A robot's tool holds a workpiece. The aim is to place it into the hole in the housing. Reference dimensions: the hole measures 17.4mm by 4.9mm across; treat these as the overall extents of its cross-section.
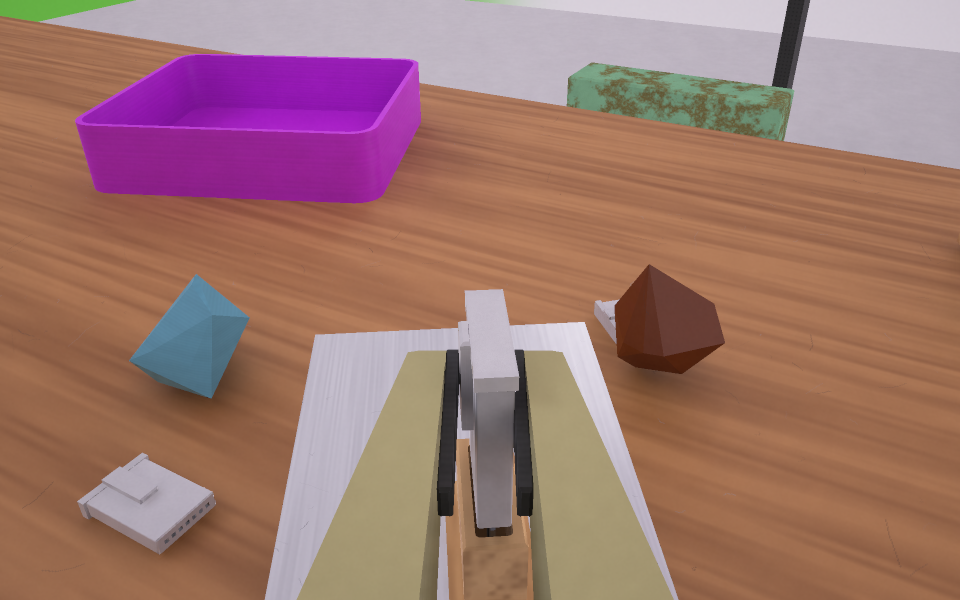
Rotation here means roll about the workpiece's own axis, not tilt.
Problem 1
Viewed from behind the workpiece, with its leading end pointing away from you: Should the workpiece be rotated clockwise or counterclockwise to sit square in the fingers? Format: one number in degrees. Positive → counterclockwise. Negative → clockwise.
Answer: -4
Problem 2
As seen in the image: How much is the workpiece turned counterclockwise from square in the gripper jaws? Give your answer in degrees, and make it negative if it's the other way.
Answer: 4
